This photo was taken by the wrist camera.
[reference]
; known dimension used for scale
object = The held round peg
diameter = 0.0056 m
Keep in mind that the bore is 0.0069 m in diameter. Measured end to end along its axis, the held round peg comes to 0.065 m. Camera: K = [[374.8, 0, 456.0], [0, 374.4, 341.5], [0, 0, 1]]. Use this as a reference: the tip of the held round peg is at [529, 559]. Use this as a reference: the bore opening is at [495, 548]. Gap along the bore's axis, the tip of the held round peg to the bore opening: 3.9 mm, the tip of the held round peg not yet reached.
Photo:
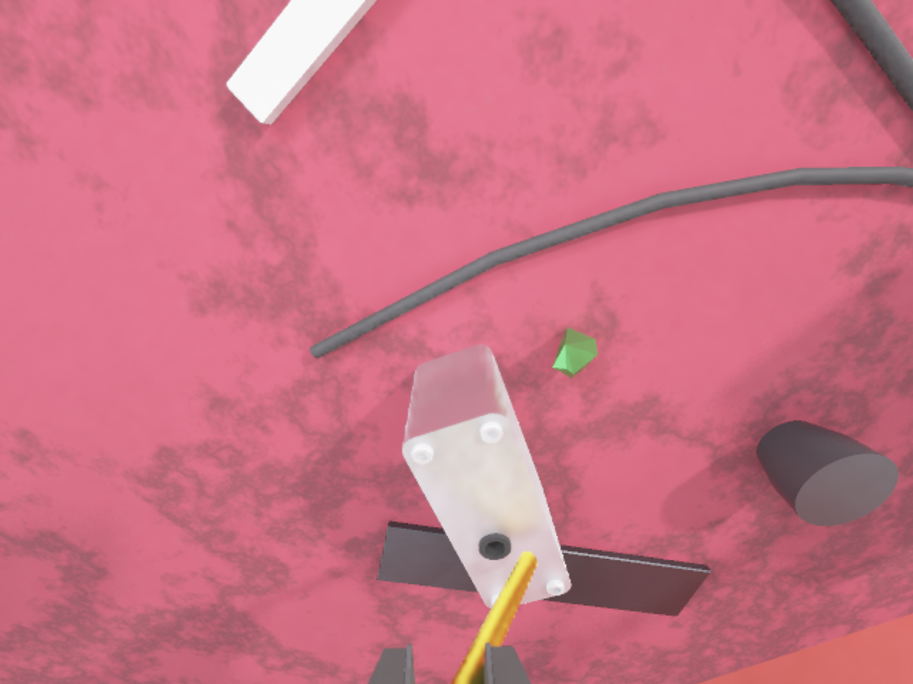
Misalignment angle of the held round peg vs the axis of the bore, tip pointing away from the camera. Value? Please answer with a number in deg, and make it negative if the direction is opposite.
25.8

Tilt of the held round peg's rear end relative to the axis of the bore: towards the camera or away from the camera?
towards

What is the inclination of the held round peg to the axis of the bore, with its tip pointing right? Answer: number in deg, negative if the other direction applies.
24.1
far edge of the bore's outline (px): [496, 556]
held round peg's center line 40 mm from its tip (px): [476, 665]
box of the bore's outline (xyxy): [484, 541, 505, 556]
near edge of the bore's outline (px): [493, 541]
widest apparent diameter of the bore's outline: 21 px
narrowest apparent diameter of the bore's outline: 15 px
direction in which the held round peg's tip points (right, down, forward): [0.45, -0.05, 0.89]
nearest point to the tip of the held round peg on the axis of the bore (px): [496, 560]
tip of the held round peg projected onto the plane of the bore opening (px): [526, 547]
